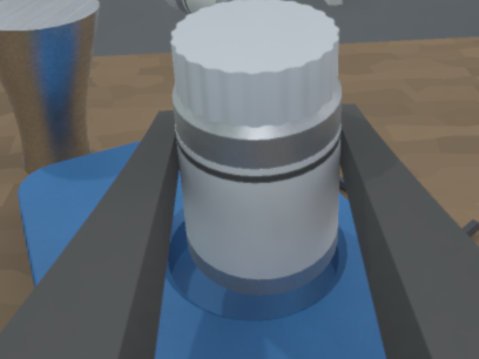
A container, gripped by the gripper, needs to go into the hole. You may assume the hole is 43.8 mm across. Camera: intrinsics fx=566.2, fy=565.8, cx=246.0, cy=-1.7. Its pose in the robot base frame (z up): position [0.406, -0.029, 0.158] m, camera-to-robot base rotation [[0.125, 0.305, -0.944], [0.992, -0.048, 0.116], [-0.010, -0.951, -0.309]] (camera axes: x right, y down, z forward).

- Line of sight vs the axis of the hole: 48.7°
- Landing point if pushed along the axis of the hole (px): [262, 246]
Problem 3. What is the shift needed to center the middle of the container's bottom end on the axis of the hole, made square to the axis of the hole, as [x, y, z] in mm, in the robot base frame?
[-2.0, -2.0, 0.0]
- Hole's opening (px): [253, 242]
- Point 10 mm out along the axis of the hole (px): [252, 209]
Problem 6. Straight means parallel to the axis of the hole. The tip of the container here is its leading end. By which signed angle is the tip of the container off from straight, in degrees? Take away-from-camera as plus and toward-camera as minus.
+4.9°
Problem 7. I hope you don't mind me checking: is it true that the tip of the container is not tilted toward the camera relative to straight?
Yes
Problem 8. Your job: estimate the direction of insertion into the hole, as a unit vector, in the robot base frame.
[0.00, 0.00, -1.00]
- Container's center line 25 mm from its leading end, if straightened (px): [262, 150]
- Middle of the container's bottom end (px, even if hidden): [262, 236]
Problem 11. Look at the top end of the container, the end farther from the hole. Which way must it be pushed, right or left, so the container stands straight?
Right
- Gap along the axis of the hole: 3.3 mm
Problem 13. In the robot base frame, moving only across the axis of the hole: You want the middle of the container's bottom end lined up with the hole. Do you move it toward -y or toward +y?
-y
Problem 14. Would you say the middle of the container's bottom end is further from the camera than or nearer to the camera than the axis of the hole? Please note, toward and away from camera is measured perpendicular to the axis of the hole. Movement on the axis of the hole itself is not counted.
Nearer
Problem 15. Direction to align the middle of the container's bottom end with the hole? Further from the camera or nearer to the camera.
Further
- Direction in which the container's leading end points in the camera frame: [0.04, 0.92, 0.39]
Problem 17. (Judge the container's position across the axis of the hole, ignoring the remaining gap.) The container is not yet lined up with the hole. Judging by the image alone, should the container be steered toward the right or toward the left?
Toward the left
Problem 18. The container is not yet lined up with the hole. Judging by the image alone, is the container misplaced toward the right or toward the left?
Toward the right
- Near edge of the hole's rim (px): [252, 313]
